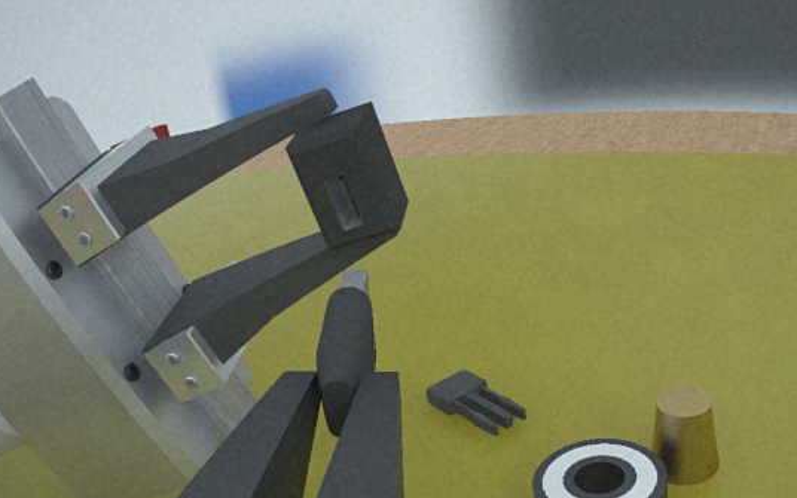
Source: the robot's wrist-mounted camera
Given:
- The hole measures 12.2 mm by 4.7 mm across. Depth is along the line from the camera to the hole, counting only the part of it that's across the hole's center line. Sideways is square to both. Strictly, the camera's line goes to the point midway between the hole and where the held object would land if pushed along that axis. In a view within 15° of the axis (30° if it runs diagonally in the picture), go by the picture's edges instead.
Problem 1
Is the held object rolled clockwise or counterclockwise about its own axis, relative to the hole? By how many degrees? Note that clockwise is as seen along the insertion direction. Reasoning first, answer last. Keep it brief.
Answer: Across its tip, its midline runs from (346, 297) to (369, 296)
Matched to the hole, that would run from (347, 300) to (368, 293)
So it's rolled about 17° clockwise
Final answer: clockwise, 17 degrees

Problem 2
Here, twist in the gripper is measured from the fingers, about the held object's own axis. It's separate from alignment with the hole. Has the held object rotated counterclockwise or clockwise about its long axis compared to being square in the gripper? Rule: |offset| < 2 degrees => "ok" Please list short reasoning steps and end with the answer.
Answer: Across its tip, its midline runs from (346, 297) to (369, 296)
Square in the fingers, that would run from (346, 297) to (369, 296)
So it's rolled about 0°
Final answer: ok

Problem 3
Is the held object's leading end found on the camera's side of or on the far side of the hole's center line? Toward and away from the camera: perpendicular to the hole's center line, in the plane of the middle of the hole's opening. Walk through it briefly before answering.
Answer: Tip at (358, 297), hole at (343, 203)
Gap along the axis ≈ 23.5 mm
Pushed straight in, it lands at (375, 241)
Its miss has a component of 24.6 px away from the camera
Scale that way ≈ 4.18 px/mm
Offset = 24.6 / 4.18 = 5.9 mm
Final answer: far side

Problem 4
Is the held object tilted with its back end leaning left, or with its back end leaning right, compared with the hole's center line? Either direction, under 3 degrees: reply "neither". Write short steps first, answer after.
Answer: Tip at (358, 297)
30 mm back along its center line: (343, 389)
If it were straight, that would be at (328, 393)
The difference has a component of 12.5 px right
At about 6.27 px/mm, that's 12.5 / 6.27 = 2.0 mm
Its back end leans asin(2.0 / 30) = 4° that way, so its tip points left
Final answer: right

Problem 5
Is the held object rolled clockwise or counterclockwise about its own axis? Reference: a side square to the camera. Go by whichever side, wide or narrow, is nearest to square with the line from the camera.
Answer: counterclockwise

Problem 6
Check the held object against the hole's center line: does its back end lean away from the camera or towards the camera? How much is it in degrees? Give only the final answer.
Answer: towards, 3 degrees

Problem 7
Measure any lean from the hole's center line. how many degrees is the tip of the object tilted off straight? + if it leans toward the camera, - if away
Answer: -3°
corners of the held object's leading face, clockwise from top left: (343, 269), (367, 268), (372, 323), (349, 324)
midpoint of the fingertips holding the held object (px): (344, 381)
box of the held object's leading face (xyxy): [343, 268, 372, 324]
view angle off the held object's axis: 29 degrees
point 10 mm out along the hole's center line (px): (334, 223)
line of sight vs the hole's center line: 26 degrees
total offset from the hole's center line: 11.2 mm
